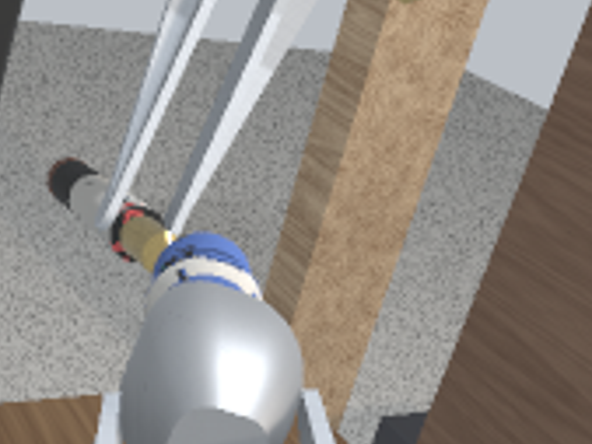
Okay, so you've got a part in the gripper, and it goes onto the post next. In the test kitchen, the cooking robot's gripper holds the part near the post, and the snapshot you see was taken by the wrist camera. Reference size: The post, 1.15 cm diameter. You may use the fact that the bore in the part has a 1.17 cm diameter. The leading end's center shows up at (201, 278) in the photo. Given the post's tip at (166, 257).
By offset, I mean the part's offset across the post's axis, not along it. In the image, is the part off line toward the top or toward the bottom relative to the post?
Toward the top
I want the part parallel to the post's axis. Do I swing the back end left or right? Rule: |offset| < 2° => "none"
Right
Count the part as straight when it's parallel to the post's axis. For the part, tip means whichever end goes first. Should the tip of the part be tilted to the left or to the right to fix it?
The tip should be tilted to the left.
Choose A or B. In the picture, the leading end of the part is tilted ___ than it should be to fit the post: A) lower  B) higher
B
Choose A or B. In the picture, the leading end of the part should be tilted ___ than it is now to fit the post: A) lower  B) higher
A
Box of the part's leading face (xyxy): [152, 232, 250, 322]
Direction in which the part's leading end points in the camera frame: [0.00, -0.40, 0.91]
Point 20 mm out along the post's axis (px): (191, 276)
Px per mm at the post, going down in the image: 4.0
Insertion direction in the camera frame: [-0.29, -0.27, 0.92]
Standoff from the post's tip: 29.0 mm
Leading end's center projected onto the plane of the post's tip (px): (164, 249)
